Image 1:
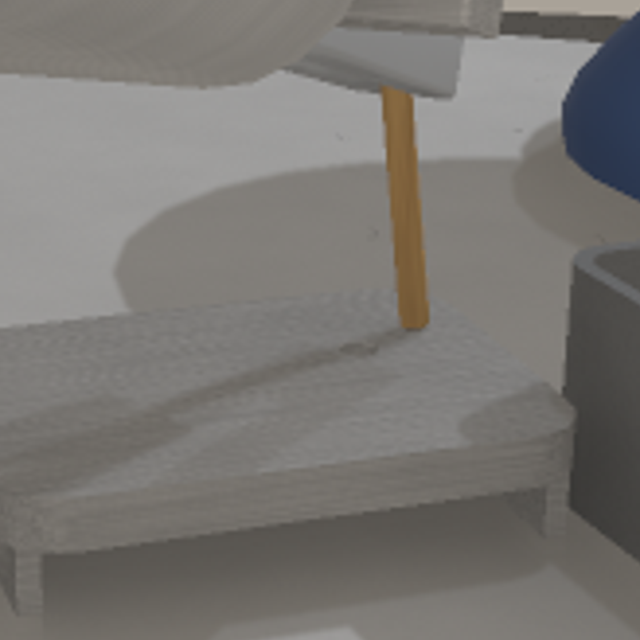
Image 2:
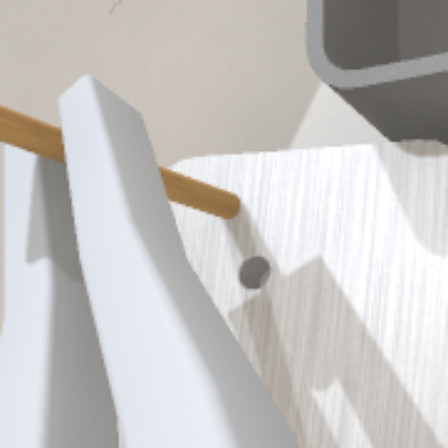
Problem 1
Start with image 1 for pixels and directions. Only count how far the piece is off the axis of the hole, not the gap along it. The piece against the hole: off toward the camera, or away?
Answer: away

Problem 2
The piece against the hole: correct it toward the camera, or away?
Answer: toward the camera

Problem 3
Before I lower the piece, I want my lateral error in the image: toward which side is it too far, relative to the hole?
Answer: The right.

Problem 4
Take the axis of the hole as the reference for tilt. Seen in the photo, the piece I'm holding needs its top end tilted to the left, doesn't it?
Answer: No

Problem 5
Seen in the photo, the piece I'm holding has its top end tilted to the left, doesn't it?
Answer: Yes

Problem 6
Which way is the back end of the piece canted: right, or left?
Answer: It's canted left.
